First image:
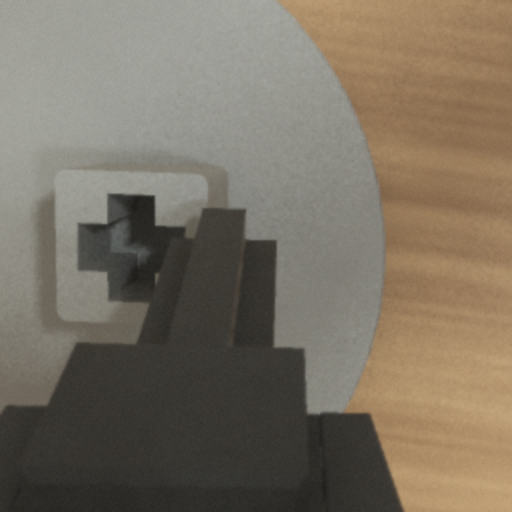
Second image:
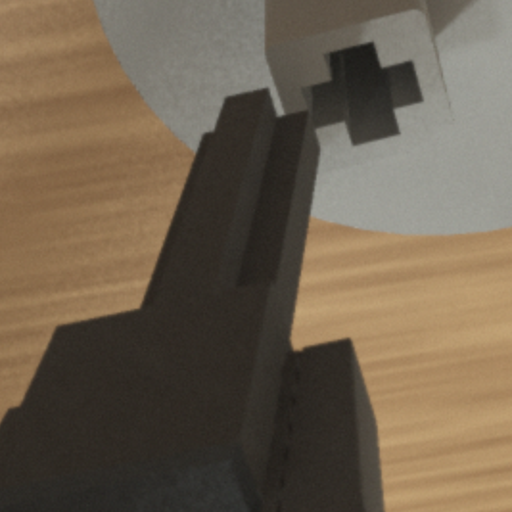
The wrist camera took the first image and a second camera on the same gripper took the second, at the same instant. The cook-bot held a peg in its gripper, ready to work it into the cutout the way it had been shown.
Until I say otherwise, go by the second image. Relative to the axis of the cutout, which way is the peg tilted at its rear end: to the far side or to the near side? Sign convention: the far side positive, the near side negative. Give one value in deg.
-10

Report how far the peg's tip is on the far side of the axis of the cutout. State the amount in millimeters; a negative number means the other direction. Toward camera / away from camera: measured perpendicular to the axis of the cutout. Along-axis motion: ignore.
3.1

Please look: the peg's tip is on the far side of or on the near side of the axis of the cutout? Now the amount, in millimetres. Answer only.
far side, 3.1 mm

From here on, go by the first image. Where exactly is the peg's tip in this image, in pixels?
(224, 259)

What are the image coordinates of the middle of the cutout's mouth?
(131, 248)

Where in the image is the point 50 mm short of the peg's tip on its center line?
(201, 393)

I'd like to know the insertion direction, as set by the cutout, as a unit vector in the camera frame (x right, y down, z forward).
[0.04, -0.23, 0.97]

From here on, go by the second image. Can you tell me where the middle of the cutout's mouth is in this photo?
(362, 95)

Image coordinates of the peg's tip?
(262, 141)

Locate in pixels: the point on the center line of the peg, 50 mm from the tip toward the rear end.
(214, 325)

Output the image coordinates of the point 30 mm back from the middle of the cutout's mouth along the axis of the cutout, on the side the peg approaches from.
(377, 215)

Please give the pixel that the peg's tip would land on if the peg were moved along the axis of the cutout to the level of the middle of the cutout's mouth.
(262, 118)

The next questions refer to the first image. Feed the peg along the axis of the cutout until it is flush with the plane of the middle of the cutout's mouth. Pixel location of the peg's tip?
(228, 254)
